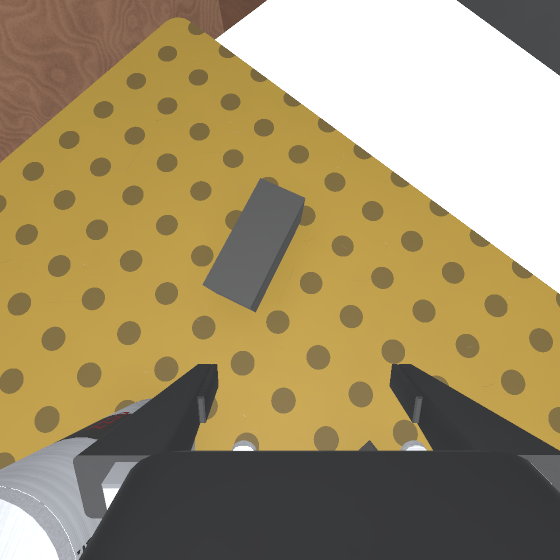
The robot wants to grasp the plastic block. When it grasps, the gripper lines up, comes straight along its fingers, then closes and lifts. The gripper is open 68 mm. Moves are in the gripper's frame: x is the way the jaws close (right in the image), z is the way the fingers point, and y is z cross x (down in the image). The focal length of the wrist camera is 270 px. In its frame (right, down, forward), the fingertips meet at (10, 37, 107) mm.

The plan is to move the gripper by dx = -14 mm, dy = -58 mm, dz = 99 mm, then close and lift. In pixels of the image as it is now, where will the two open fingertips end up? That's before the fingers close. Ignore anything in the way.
(225, 217) and (322, 217)

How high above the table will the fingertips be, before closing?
40 mm

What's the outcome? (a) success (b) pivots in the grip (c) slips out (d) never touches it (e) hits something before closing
c

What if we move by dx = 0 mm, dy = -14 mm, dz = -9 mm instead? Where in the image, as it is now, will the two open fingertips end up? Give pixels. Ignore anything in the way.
(210, 353) and (404, 353)

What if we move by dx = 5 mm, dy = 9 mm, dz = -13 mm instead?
(225, 416) and (414, 416)

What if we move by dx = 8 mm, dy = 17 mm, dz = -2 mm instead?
(239, 415) and (409, 415)

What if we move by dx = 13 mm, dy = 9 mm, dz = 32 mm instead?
(258, 354) and (389, 354)

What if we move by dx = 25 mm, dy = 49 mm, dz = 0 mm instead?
(281, 472) and (435, 472)

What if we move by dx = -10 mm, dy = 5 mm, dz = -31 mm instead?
(160, 452) and (394, 452)

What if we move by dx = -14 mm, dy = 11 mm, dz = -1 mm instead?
(185, 399) and (354, 399)
